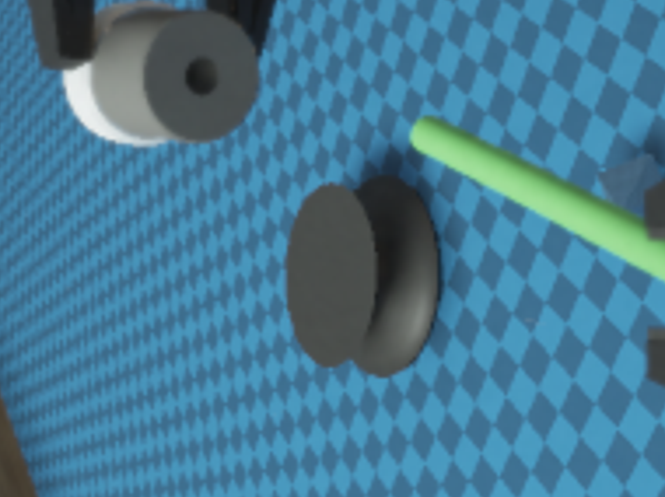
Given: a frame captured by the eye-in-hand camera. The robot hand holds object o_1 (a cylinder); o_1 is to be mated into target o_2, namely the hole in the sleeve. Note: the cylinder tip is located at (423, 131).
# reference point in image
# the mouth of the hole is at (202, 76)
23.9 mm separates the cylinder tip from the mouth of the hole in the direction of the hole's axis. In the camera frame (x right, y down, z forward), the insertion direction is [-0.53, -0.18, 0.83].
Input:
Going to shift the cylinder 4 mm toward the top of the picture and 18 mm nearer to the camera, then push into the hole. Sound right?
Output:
No. Swing the cylinder's tail end 13° toward the top of the picture, pivoting on its tip. Then make that move, and push it straight in.
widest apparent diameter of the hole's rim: 38 px
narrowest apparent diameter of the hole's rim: 34 px
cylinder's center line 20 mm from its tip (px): (529, 184)
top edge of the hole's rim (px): (204, 57)
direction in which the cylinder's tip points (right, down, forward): [-0.52, -0.39, 0.76]
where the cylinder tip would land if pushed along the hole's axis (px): (318, 118)
